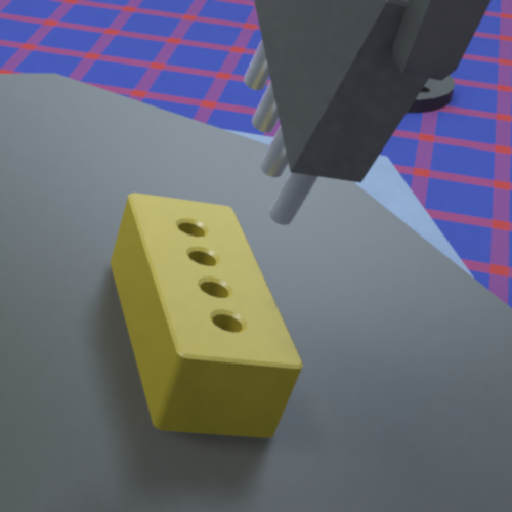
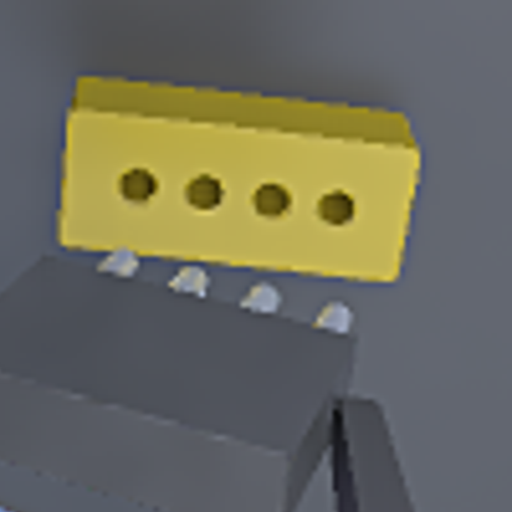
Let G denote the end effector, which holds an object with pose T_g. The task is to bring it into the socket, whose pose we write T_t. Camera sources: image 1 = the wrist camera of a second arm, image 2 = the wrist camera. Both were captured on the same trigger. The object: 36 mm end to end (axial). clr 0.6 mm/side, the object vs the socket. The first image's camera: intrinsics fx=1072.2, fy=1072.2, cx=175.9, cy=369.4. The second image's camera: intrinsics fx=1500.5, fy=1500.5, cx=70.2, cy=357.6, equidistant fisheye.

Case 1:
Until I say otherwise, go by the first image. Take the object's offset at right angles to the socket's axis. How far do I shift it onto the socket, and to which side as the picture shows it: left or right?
2.0 mm to the left

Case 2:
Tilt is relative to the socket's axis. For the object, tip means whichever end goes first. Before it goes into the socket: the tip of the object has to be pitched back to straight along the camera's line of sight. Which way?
Toward the lens

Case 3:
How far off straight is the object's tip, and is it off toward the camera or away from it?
17.5°, away from the camera

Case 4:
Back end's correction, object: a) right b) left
b

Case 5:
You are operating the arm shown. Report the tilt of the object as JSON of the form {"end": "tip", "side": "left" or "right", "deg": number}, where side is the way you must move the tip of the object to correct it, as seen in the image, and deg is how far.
{"end": "tip", "side": "right", "deg": 6.7}

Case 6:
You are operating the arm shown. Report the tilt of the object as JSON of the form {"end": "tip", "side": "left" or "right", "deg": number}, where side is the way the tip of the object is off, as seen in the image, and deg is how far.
{"end": "tip", "side": "left", "deg": 6.7}
